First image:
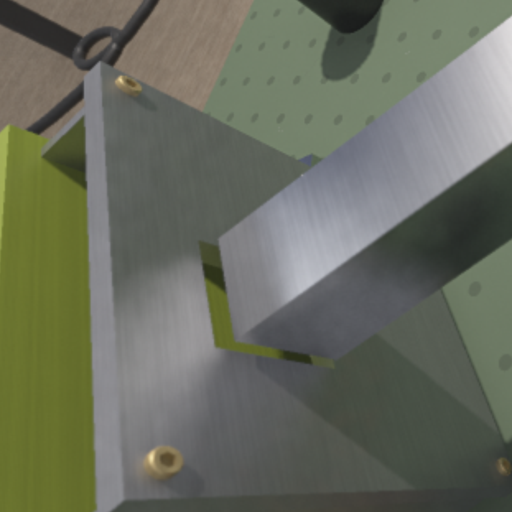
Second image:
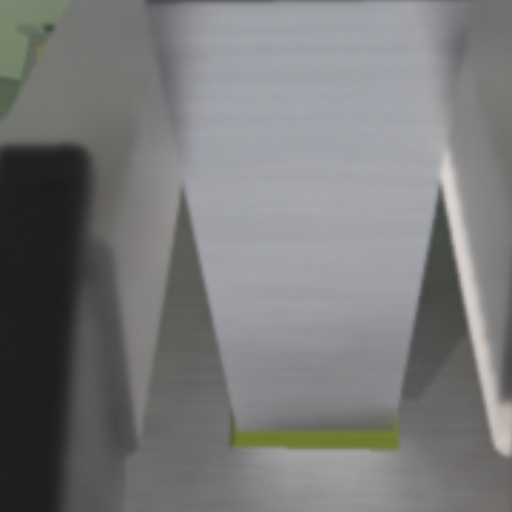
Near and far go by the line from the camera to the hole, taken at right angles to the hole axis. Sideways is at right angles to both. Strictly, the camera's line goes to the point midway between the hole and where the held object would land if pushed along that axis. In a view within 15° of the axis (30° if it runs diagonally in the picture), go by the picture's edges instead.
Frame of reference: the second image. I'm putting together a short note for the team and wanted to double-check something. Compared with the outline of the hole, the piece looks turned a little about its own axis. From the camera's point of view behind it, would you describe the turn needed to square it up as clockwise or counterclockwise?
Clockwise

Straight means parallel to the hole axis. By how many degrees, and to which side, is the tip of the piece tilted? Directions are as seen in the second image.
4° to the left

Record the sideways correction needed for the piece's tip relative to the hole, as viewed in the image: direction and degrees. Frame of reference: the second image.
Right, 4°

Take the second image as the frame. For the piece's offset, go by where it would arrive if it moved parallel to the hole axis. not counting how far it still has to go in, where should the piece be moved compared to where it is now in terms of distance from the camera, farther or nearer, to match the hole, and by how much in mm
nearer, 0.9 mm

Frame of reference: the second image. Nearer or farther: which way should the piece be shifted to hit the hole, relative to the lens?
Nearer
